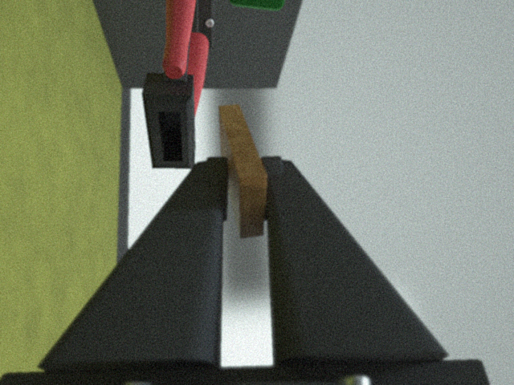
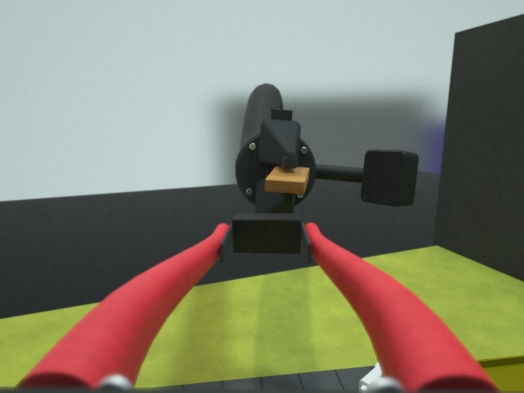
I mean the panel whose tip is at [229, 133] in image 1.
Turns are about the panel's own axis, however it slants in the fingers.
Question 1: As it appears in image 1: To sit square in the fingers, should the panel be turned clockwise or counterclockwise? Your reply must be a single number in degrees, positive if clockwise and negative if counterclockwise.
-1

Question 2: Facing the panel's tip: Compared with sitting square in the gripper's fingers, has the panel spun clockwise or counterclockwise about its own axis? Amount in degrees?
counterclockwise, 1°
